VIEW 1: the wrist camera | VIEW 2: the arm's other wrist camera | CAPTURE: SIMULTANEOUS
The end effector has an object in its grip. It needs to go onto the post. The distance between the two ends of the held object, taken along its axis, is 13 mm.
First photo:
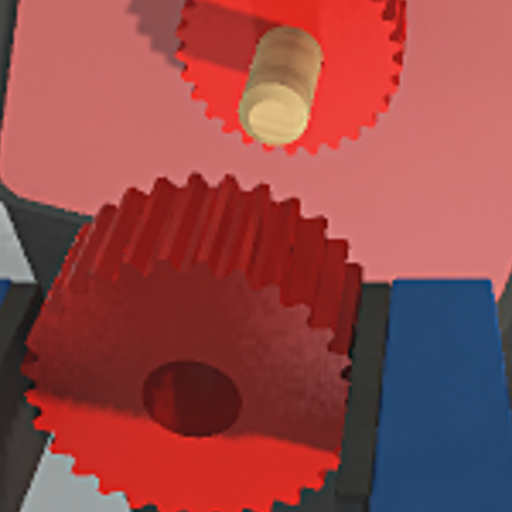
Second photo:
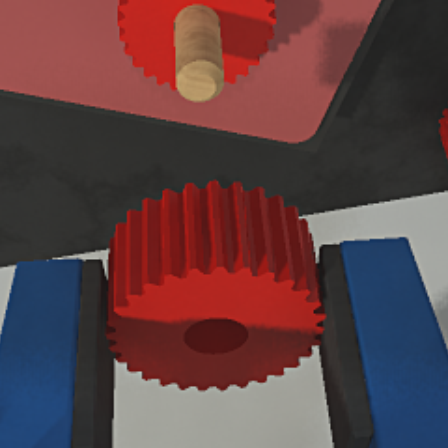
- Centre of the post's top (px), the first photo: (271, 120)
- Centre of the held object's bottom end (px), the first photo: (219, 306)
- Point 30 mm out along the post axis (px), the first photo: (229, 269)
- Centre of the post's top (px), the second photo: (200, 87)
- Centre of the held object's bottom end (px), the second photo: (210, 255)
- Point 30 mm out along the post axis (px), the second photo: (208, 223)
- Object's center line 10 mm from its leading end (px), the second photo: (214, 315)
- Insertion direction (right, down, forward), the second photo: [-0.03, -0.84, 0.55]
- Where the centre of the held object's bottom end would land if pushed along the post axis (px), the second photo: (200, 87)
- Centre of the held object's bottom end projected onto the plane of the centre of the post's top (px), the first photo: (271, 120)

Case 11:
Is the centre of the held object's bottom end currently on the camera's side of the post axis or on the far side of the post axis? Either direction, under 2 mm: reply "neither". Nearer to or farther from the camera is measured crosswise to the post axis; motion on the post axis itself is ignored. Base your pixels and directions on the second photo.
neither

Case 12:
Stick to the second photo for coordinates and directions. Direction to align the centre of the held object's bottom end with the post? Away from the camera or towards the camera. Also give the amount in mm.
0.0 mm

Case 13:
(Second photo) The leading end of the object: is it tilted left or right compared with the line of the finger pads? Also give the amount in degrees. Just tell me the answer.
0°

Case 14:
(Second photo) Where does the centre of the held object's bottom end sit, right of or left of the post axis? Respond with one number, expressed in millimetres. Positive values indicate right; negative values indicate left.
0.0
